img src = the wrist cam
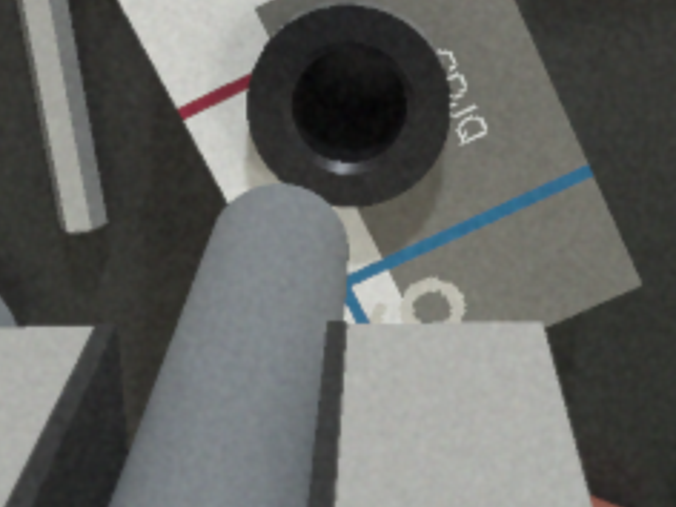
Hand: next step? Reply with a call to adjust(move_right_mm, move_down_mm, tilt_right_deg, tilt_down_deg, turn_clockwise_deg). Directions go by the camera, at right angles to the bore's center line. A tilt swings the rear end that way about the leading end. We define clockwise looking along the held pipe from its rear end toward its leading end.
adjust(5.2, -6.2, -1, -1, 0)
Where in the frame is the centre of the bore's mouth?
(348, 108)
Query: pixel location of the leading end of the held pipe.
(279, 250)
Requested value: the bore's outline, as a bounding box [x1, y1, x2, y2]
[290, 50, 406, 165]
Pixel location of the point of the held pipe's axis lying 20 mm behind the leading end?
(263, 326)
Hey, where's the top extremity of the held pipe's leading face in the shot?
(278, 183)
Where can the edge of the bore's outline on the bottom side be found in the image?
(349, 165)
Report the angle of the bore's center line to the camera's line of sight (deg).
12°
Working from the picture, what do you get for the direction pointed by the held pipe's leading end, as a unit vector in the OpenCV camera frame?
[0.01, -0.36, 0.93]
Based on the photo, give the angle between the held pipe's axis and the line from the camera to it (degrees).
19°
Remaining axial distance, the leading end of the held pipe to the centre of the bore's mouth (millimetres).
Hard to tell from nearly end-on: roughly 30 to 48 mm. A side view would settle it.
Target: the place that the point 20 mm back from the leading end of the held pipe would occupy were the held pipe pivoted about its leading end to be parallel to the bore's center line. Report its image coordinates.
(259, 322)
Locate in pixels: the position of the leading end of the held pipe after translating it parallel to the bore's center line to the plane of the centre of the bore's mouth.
(306, 159)
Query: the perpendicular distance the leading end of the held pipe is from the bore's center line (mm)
8.1 mm
